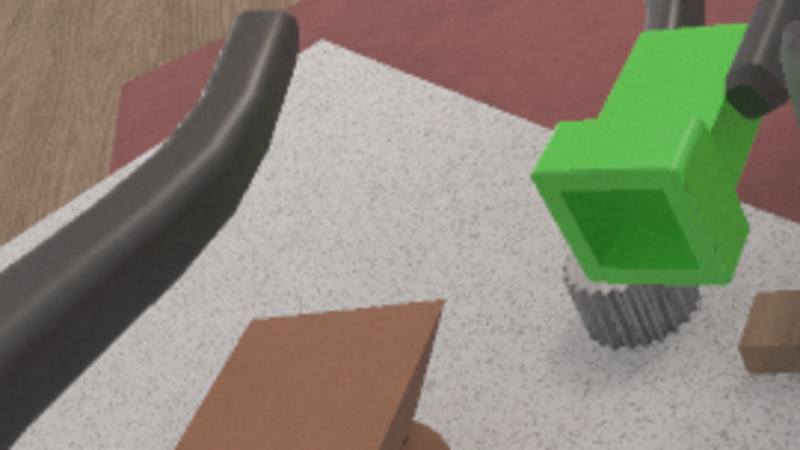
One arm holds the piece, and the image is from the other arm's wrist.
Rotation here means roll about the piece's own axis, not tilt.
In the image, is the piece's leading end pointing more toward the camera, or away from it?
Toward

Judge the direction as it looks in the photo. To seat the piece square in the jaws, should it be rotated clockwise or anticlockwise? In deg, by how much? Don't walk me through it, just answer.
25° anticlockwise
